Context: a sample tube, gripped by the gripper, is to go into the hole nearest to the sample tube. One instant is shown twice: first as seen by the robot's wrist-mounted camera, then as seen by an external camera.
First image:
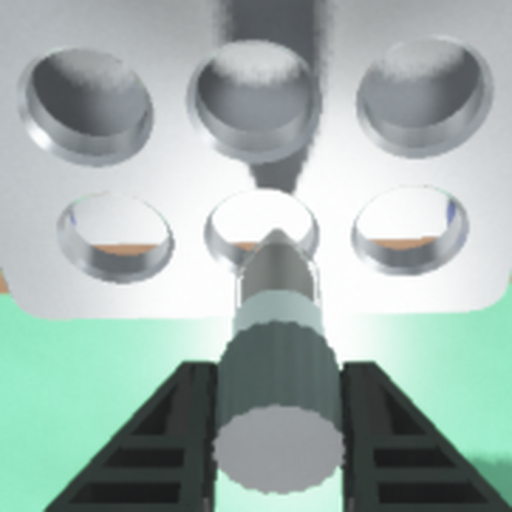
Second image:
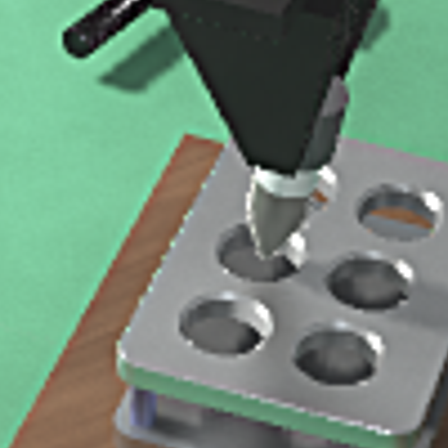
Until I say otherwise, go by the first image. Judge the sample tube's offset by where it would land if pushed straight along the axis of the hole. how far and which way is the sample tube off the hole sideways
2 mm right
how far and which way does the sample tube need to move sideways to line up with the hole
2 mm left
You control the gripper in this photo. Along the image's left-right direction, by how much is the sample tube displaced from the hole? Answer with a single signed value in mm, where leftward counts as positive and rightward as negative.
-2 mm
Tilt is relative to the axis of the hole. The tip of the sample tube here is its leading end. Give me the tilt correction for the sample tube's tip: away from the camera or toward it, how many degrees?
Toward the camera, 7°
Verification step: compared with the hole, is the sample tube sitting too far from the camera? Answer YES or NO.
NO
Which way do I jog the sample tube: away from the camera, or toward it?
away
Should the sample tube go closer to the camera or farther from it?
Farther
